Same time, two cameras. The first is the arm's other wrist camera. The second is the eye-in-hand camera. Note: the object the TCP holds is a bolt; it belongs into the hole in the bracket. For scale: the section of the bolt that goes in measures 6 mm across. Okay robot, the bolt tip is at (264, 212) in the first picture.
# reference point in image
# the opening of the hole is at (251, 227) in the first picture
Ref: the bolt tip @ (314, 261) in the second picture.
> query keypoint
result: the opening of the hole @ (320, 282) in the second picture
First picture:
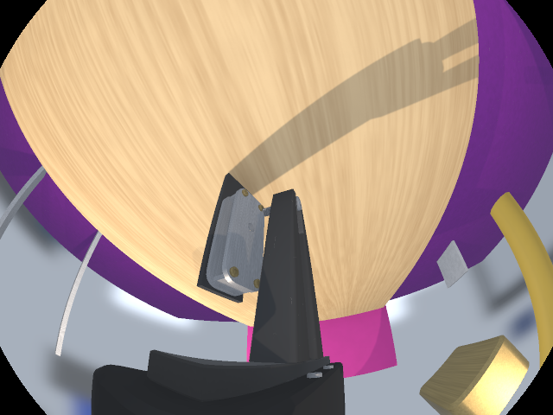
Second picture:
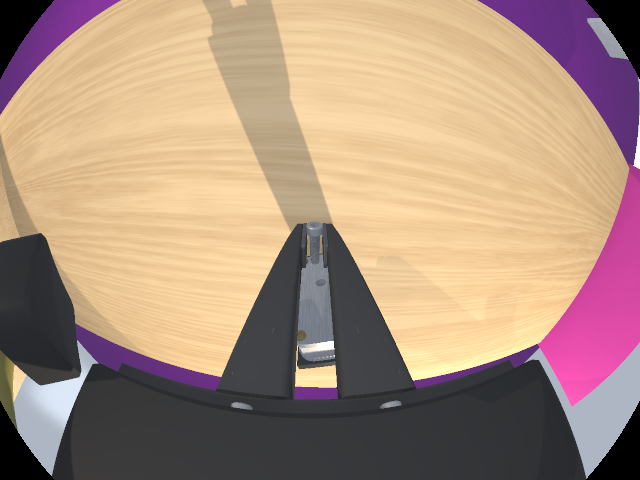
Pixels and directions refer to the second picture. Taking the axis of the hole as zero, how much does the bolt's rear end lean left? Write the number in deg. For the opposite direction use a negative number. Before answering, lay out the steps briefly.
Tip at (314, 261)
20 mm back along its center line: (314, 233)
If it were straight, that would be at (306, 233)
The difference has a component of 8.0 px right
At about 1.77 px/mm, that's 8.0 / 1.77 = 4.5 mm
Its rear end leans asin(4.5 / 20) = 13° that way, so its tip points left
=> -13

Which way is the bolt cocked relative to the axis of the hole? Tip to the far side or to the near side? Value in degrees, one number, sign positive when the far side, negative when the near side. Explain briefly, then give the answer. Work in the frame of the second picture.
If it were straight, the bolt would be seen about 55° from end-on
It's seen about 53° from end-on
Its rear end leans 55 - 53 = 2° to the near side, so its tip points to the far side
=> 2

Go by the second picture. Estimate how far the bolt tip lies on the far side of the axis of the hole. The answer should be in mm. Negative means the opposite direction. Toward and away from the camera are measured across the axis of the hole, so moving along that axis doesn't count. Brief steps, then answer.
The second picture: tip at (314, 261), hole at (320, 282)
The first picture: tip at (264, 212), hole at (251, 227)
Let g be the gap along the axis, d the offset away from the second picture's camera, and s the offset to the right in the second picture
s ≈ 0.2 mm
In the second picture it looks 13.2 mm out along the axis: 0.76 g + 0.65 d = 13.2
In the first picture it looks -5.3 mm across the axis (down is positive): -0.79 d + 0.62 s = -5.3
Solving: g = 11.5 mm, d = 6.9 mm
=> 6.9
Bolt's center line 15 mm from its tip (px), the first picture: (284, 206)
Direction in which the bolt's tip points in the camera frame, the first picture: [-0.93, 0.26, 0.26]
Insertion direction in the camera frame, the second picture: [0.22, 0.84, 0.49]
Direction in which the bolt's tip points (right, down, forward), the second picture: [-0.01, 0.86, 0.52]
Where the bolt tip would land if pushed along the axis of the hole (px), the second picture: (319, 275)
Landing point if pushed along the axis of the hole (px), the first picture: (251, 219)
